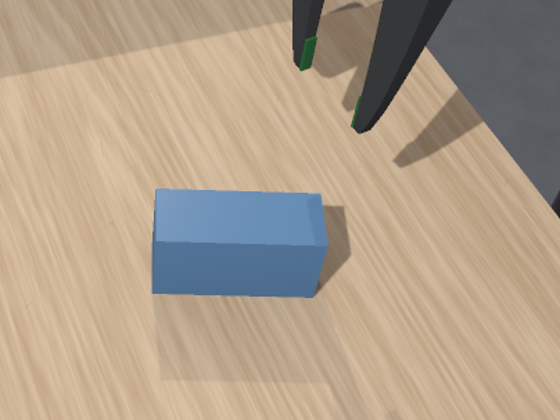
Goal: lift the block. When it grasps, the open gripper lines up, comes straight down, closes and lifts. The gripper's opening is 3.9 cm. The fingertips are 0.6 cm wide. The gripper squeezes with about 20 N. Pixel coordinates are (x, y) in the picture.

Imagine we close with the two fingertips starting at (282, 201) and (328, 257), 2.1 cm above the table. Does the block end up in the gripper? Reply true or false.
false
